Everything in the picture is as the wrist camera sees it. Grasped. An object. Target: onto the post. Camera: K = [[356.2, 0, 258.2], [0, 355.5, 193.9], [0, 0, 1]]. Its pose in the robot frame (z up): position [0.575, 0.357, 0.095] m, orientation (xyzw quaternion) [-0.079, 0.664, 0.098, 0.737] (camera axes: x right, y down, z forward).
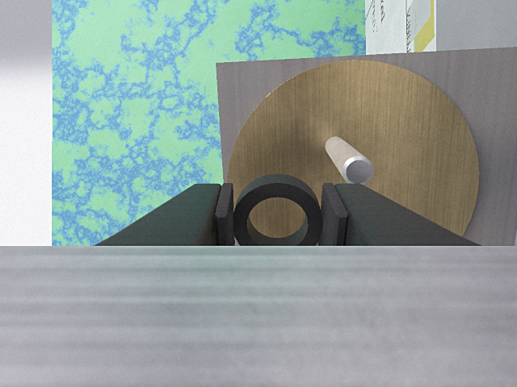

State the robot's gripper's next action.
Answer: Swing the object's rear end 3° left and 8° up in the image, pivoting on its leading end. Shift the object 19.9 mm right and 7.6 mm up in the image. Then guide it straight on.

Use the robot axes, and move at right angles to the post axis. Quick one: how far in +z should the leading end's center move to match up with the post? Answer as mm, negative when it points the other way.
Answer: -20.1

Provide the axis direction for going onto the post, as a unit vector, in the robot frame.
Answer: [1.00, 0.00, 0.00]

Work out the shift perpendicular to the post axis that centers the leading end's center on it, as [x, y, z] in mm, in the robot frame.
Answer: [0.0, -6.8, -20.1]

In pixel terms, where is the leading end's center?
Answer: [277, 213]

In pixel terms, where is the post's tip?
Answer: [358, 171]

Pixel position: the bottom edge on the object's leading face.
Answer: [276, 249]

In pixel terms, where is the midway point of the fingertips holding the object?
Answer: [277, 214]

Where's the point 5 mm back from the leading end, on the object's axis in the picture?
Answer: [277, 223]

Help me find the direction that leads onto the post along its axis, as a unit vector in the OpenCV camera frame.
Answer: [0.10, -0.25, 0.96]

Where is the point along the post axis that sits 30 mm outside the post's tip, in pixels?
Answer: [387, 204]

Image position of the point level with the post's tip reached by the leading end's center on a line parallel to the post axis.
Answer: [279, 198]

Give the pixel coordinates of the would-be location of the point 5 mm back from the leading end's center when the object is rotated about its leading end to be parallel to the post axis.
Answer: [276, 220]

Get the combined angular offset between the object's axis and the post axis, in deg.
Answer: 9°
